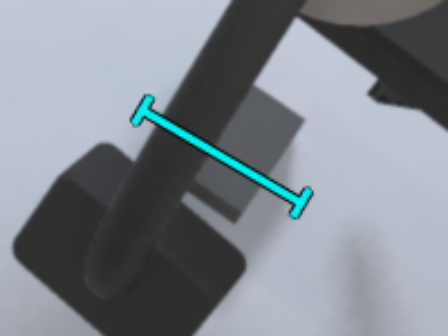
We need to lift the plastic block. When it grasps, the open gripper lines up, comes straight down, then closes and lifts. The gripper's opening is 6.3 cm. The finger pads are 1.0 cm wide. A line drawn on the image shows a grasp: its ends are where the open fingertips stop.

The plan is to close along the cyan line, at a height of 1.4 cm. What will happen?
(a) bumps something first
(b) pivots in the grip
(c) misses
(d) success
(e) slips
d
